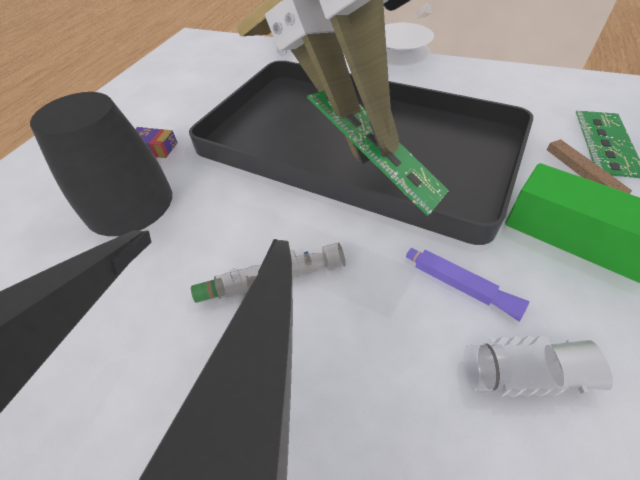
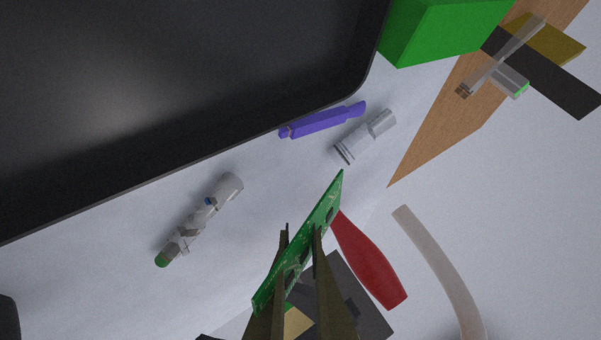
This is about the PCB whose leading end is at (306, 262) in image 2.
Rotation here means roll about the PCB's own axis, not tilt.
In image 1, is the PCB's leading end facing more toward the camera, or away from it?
toward
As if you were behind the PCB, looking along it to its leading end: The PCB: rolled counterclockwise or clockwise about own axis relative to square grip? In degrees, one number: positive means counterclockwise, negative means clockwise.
-29
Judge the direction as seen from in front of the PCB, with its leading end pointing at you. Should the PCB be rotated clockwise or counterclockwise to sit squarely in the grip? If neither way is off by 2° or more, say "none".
clockwise
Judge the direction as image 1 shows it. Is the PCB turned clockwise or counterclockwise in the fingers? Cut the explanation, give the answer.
counterclockwise
